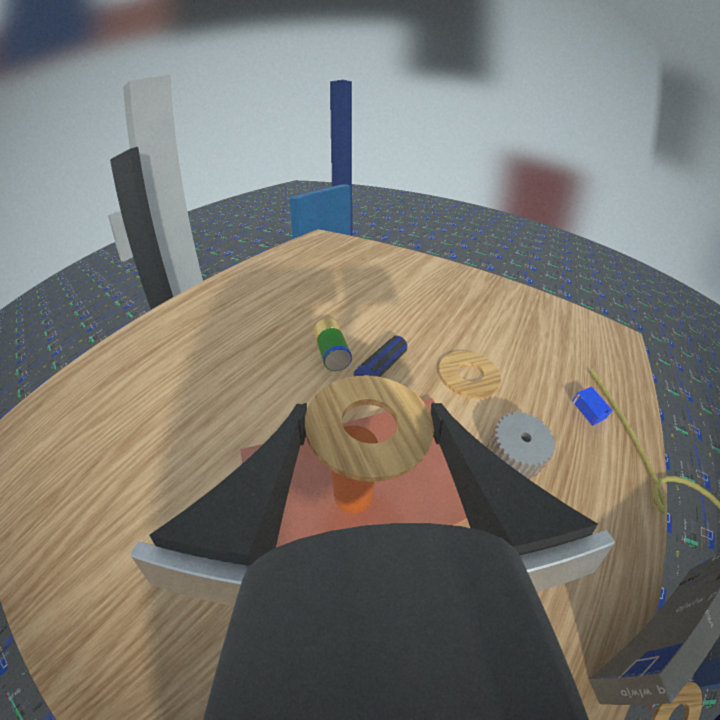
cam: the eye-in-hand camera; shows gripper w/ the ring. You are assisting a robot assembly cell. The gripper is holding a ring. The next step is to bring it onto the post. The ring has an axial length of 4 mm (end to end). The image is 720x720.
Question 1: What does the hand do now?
Tilt the ring's tail end 4° left, pivoting on its leading end. Move the ring 8 mm left and 4 mm toward the camera. Then push it straight on.
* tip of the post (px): (353, 445)
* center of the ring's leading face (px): (369, 425)
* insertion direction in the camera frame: [0.00, 0.77, 0.64]
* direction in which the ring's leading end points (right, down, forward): [-0.07, 0.77, 0.64]
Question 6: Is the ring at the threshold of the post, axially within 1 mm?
no
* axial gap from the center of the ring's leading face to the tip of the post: 11 mm
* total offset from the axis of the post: 9 mm
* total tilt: 4°
